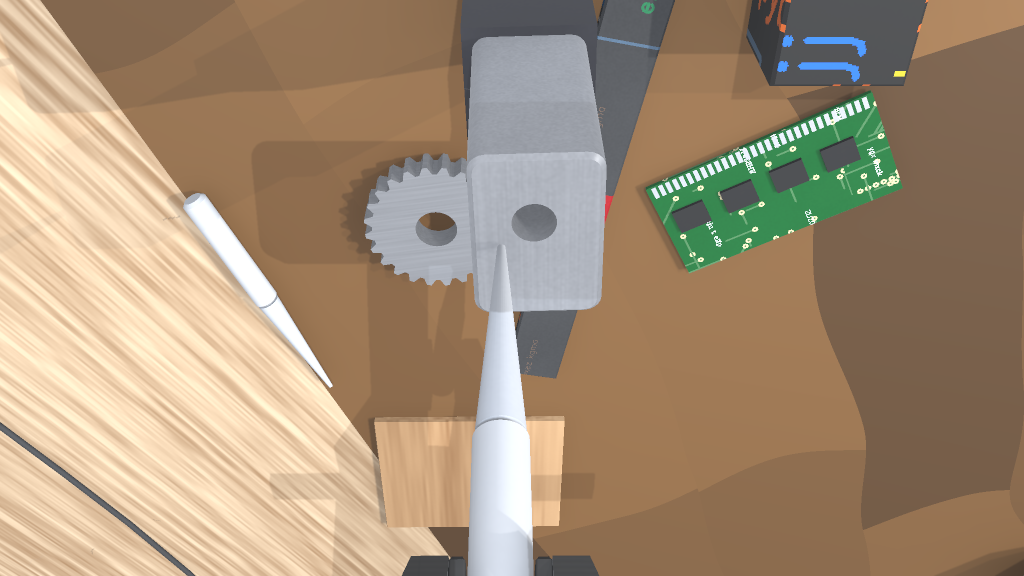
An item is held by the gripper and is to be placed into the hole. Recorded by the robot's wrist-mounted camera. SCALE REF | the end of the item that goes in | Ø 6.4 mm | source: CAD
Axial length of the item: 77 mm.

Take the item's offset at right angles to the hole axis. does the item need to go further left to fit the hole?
no

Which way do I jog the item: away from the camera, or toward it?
toward
